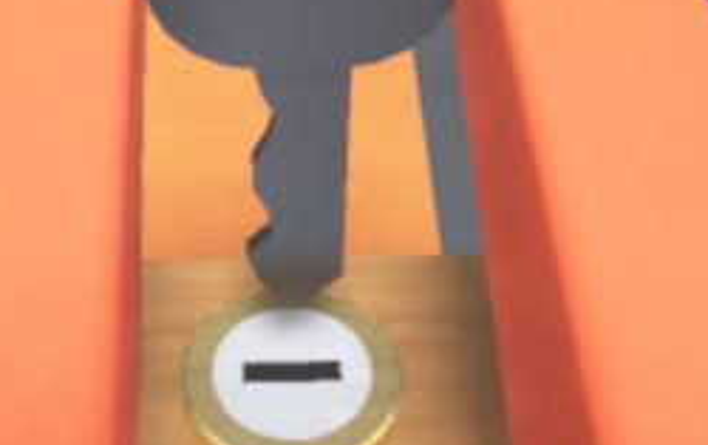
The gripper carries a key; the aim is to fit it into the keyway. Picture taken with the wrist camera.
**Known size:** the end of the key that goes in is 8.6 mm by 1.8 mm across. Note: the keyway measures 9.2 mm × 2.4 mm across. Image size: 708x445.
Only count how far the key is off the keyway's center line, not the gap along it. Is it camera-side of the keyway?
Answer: No.
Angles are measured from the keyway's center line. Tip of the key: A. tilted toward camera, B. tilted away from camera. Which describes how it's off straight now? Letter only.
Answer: A
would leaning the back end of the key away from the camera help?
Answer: no
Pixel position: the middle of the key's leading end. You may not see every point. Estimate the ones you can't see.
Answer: [293, 292]
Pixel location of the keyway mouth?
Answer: [291, 371]
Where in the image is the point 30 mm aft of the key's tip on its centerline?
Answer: [299, 28]
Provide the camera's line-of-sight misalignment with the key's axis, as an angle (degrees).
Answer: 43°
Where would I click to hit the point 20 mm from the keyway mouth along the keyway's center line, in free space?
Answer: [295, 226]
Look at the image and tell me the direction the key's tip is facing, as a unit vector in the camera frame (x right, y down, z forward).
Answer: [0.00, 0.82, 0.57]
